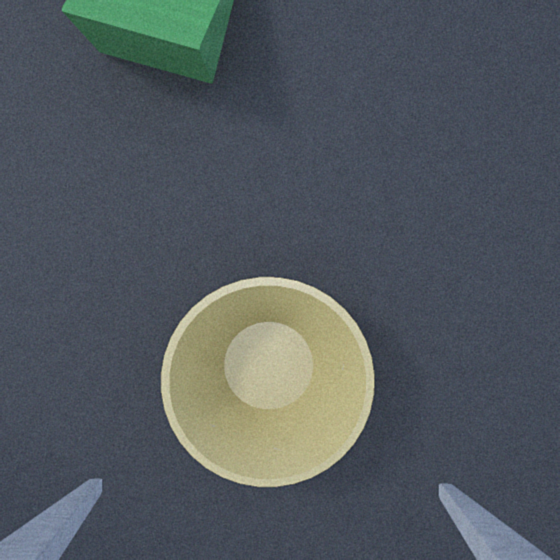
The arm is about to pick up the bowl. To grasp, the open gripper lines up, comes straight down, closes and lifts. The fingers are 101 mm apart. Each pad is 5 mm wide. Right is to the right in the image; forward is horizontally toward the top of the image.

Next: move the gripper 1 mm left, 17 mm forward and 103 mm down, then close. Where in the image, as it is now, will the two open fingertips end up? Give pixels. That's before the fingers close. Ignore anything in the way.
(168, 353) and (372, 357)

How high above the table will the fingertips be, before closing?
11 mm

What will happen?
It's held firmly, and lifts cleanly.
